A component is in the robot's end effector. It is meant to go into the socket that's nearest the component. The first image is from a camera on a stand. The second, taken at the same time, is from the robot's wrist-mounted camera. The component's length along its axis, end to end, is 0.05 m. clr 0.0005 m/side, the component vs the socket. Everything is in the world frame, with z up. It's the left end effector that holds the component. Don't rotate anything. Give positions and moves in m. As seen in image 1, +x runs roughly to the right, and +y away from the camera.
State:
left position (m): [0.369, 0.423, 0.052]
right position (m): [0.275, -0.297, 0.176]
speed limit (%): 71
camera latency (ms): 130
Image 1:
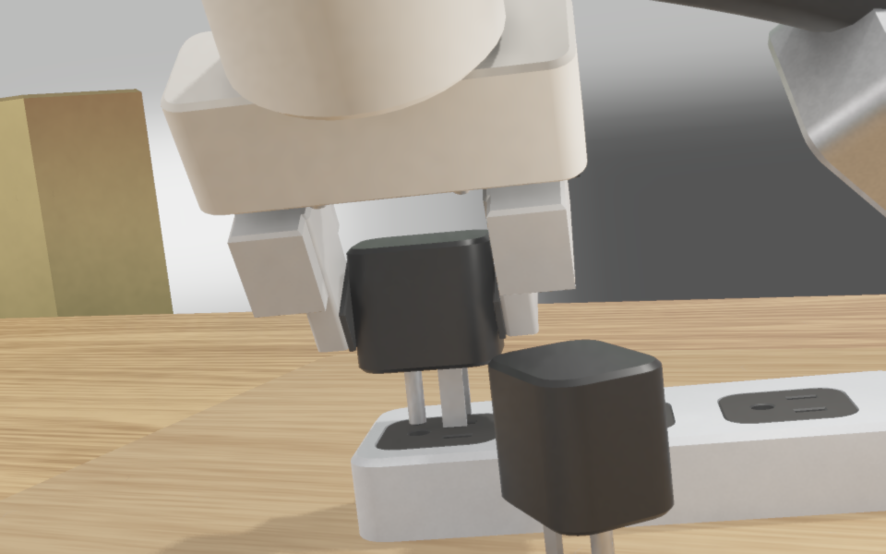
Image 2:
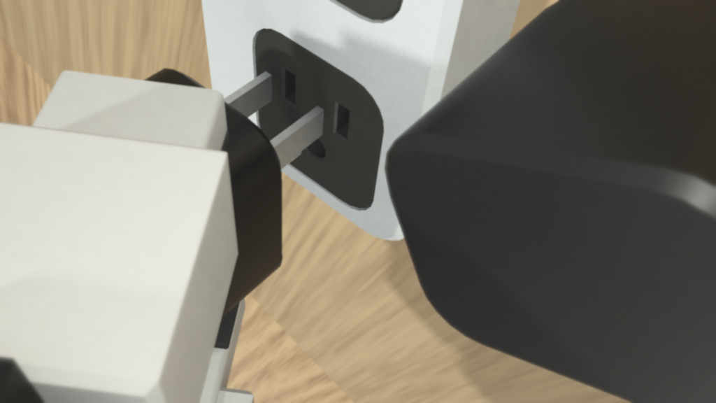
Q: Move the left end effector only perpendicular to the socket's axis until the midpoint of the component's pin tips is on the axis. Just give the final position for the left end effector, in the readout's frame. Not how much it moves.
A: [0.370, 0.420, 0.052]
